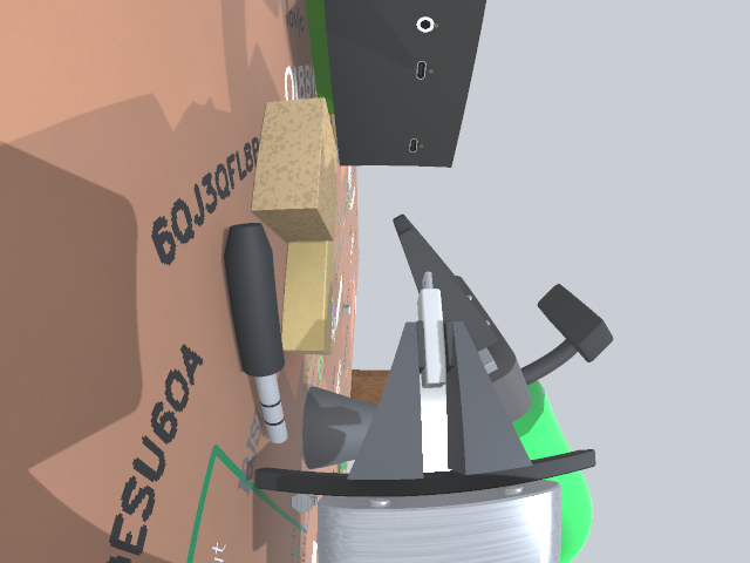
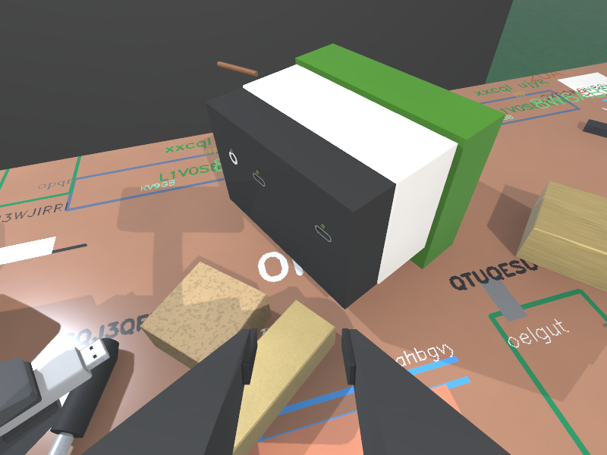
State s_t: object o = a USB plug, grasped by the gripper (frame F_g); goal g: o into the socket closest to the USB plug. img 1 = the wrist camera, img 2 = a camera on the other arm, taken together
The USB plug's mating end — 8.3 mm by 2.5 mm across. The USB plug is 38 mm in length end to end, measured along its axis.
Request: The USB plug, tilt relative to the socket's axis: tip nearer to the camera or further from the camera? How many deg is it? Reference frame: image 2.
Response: 0°

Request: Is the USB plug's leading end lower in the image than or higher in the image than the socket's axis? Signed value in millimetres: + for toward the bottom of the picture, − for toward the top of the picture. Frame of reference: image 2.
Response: -8

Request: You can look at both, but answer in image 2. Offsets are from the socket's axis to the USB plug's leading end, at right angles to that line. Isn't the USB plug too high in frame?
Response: Yes

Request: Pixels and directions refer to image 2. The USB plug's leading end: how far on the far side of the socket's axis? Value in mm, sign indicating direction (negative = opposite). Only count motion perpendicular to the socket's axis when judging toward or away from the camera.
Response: 8

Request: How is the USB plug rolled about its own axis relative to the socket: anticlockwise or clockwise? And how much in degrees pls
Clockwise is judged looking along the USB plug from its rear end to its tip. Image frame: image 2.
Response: 0°
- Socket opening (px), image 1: [413, 145]
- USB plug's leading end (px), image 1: [426, 276]
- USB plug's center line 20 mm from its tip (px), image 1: [430, 331]
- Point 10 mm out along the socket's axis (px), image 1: [414, 157]
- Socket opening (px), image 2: [323, 233]
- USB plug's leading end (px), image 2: [105, 347]
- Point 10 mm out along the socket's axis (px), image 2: [304, 246]
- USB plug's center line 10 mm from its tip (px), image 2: [73, 367]
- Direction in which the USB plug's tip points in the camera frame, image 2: [0.77, -0.49, 0.41]
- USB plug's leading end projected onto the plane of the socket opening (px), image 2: [305, 221]
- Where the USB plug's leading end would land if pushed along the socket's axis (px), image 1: [410, 128]
